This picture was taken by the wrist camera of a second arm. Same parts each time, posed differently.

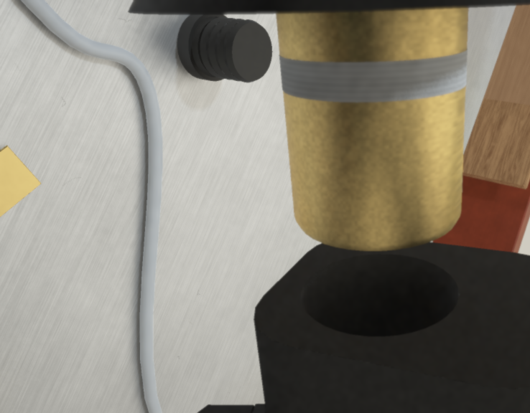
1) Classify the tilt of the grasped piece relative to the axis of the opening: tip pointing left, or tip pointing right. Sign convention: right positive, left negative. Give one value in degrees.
0
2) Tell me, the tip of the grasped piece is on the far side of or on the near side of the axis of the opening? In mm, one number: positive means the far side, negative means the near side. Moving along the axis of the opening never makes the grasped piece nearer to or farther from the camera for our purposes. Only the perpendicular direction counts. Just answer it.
0.0
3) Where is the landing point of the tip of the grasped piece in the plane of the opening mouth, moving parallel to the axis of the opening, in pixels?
[379, 289]
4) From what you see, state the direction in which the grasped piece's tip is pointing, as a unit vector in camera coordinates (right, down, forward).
[0.03, 0.93, 0.38]

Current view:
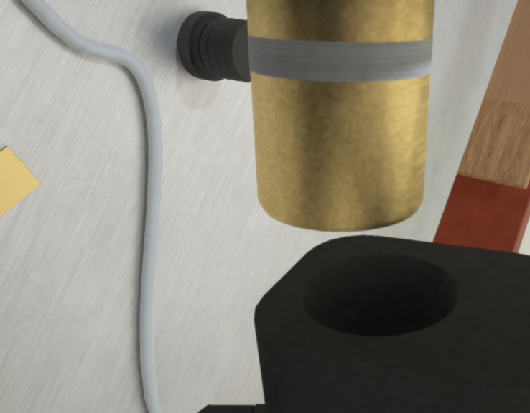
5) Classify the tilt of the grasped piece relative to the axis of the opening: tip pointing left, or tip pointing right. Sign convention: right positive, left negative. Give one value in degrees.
-3
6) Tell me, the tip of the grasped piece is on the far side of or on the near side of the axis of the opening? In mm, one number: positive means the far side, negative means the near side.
1.4
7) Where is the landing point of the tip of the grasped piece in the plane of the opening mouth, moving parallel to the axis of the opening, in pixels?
[345, 285]
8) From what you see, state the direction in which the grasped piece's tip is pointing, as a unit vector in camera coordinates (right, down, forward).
[-0.02, 0.93, 0.36]

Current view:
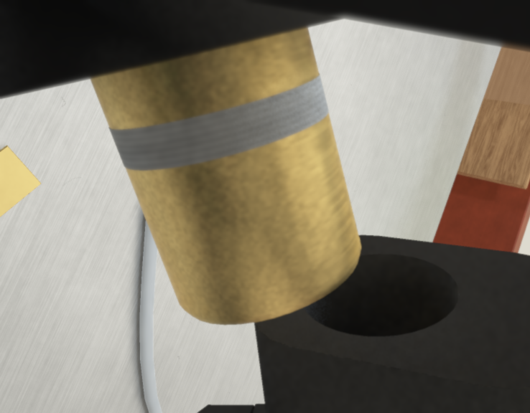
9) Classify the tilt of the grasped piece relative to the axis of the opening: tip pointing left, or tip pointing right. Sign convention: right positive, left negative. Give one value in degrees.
10
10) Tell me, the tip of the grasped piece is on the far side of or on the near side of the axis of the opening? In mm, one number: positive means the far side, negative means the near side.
-7.7
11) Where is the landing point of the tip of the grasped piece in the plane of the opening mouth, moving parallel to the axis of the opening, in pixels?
[280, 332]
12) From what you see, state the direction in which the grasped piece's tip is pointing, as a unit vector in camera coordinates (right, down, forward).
[0.21, 0.91, 0.35]

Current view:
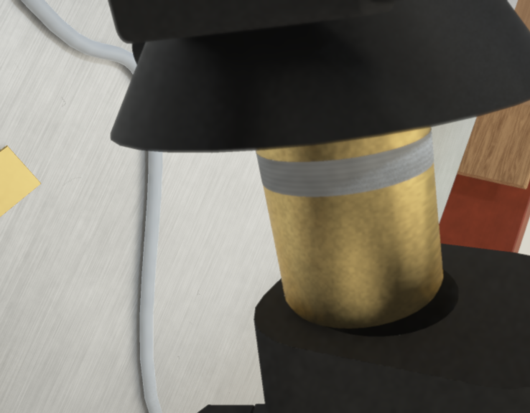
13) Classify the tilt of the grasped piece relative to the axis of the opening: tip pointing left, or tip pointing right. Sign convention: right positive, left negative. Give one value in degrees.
5
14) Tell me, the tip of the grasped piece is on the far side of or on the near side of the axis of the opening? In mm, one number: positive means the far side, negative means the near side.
-0.7
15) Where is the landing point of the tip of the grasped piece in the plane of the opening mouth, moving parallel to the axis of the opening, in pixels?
[364, 292]
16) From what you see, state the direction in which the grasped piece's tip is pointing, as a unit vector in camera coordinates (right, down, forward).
[0.12, 0.93, 0.35]

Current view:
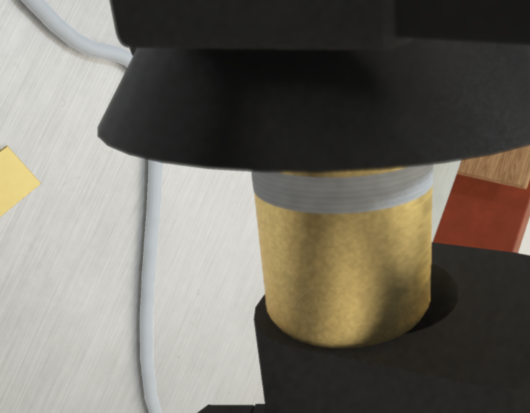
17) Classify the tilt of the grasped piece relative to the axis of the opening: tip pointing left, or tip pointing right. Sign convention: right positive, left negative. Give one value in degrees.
0
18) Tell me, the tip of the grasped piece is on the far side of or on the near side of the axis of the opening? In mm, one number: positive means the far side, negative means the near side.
-3.0
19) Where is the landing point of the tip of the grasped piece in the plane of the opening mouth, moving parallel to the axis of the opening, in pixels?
[349, 303]
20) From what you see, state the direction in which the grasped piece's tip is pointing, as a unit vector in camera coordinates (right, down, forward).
[0.02, 0.93, 0.37]

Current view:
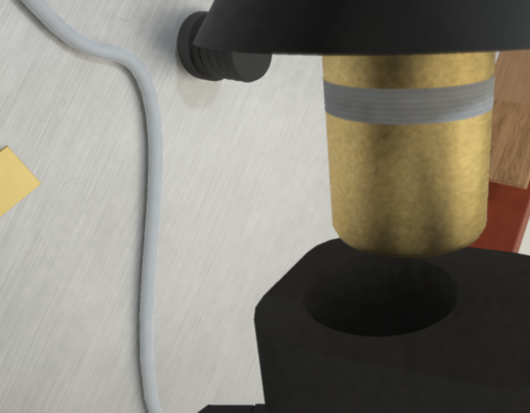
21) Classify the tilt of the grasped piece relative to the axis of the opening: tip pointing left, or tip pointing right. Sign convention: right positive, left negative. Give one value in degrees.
0
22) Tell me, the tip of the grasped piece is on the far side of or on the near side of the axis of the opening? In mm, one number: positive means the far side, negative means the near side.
4.8
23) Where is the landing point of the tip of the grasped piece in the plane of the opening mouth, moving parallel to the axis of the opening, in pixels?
[408, 271]
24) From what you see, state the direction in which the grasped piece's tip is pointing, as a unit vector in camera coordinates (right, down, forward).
[0.03, 0.93, 0.38]

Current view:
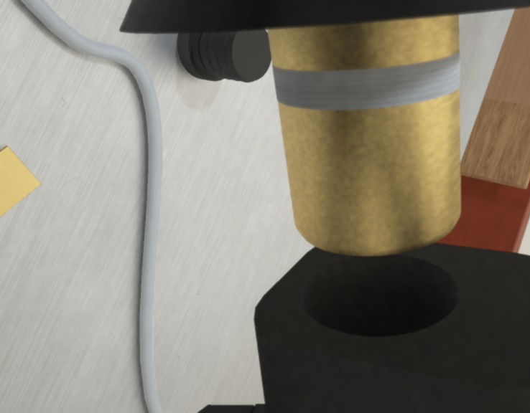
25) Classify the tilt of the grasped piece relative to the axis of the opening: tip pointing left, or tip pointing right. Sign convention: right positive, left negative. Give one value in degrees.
2
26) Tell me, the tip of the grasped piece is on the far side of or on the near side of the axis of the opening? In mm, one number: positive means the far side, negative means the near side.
0.0
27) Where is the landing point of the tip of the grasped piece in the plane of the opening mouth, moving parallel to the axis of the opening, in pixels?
[379, 289]
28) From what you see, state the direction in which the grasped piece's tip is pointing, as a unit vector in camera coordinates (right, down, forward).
[0.07, 0.92, 0.38]
